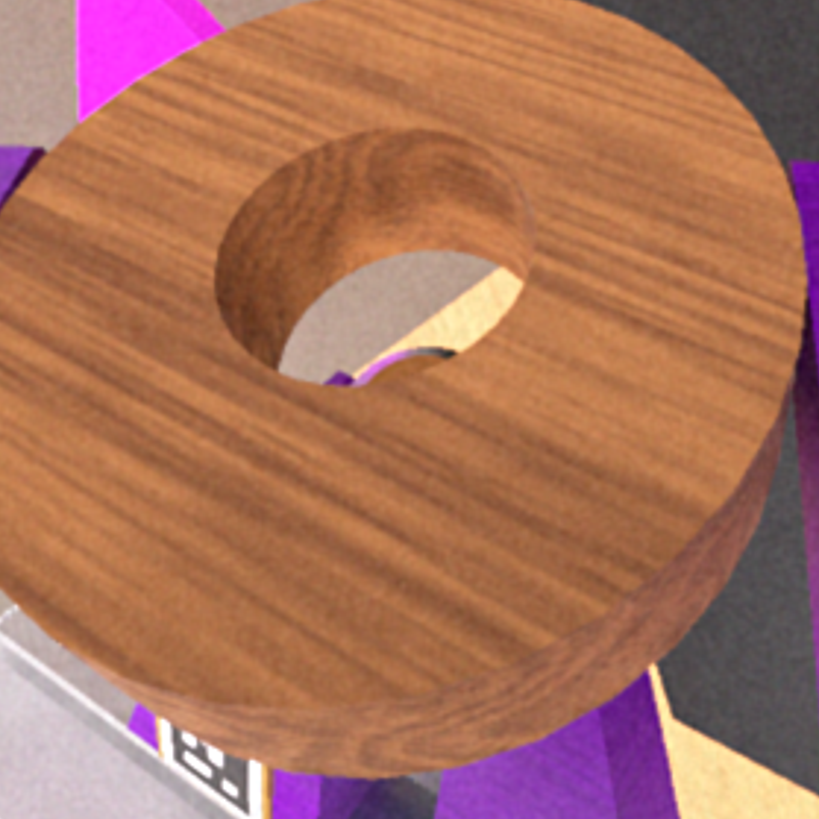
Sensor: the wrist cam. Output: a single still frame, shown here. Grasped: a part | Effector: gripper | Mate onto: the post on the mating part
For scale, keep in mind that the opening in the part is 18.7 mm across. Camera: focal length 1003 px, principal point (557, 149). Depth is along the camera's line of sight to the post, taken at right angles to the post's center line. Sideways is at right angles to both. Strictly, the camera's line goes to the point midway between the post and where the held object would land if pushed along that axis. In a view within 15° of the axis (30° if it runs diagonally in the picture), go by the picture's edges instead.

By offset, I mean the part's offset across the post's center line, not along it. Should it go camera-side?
No.
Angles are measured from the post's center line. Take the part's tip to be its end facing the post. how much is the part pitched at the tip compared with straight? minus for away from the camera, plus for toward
+1.8°
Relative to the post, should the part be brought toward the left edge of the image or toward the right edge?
It should be brought toward the left edge.
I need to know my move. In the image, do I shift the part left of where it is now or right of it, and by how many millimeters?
Left of it, 1.0 mm
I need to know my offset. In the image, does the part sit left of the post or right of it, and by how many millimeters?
Right of it, 1.0 mm
